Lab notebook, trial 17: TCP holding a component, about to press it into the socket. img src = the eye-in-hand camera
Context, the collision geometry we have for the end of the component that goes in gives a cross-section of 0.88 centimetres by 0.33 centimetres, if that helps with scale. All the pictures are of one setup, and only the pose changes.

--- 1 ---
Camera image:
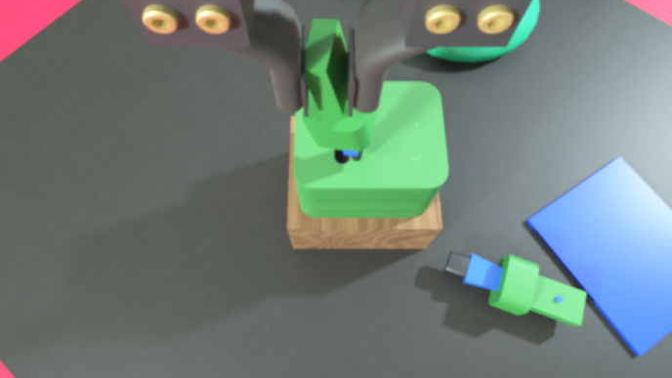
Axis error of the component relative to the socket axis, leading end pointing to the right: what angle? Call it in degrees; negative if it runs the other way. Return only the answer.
12
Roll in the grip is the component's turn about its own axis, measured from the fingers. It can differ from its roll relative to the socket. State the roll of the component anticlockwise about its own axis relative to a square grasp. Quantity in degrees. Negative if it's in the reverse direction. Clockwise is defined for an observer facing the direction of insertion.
-12
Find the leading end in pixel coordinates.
(358, 148)
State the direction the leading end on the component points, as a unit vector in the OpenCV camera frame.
[0.21, 0.40, 0.89]

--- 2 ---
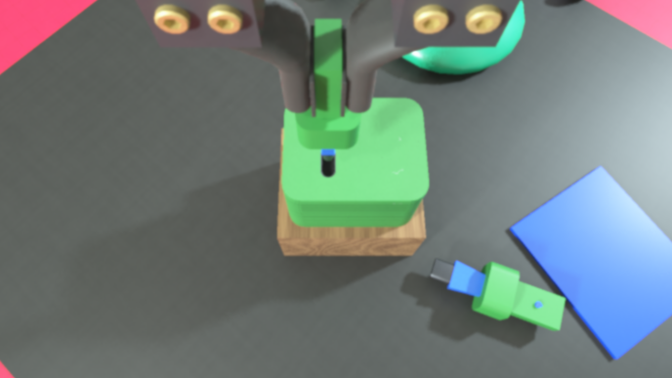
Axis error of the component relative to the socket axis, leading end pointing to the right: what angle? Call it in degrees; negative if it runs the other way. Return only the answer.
0
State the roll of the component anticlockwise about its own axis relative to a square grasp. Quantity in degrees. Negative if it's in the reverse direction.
0
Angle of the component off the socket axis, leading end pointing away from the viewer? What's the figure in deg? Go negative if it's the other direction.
0
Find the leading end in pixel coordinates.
(328, 148)
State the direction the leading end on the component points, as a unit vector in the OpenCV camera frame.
[0.00, 0.39, 0.92]

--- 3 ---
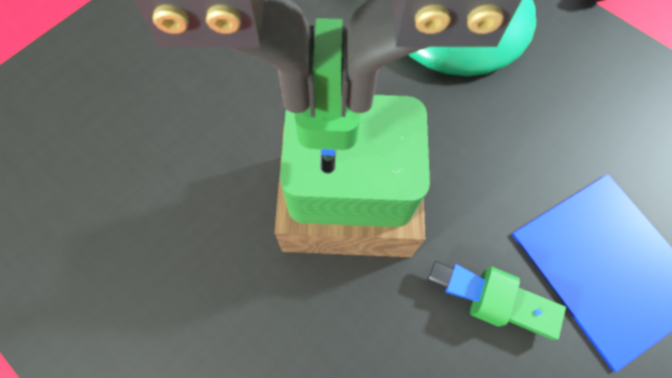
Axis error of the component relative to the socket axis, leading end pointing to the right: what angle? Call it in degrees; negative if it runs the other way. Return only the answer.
0
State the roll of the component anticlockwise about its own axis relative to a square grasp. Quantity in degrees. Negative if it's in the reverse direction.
-2
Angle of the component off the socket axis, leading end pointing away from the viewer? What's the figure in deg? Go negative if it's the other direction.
0
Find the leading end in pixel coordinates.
(328, 148)
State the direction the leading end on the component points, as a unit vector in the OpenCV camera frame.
[0.00, 0.39, 0.92]

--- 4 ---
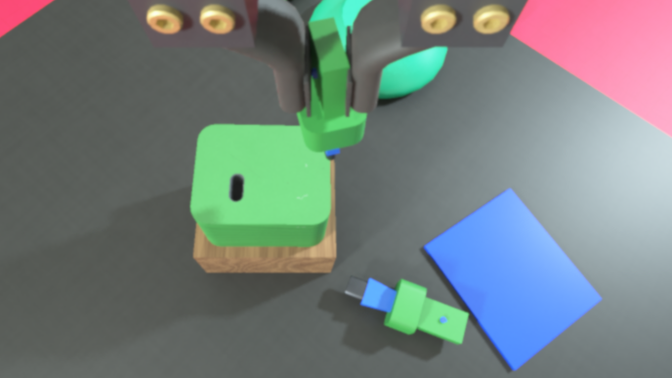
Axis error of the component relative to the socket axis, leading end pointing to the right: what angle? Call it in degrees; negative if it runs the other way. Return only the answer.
4
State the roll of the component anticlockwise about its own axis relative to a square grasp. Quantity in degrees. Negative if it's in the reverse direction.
14
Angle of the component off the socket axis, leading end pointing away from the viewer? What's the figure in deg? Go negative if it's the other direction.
0
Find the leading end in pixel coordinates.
(328, 148)
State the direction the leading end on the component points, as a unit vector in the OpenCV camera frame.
[0.00, 0.39, 0.92]
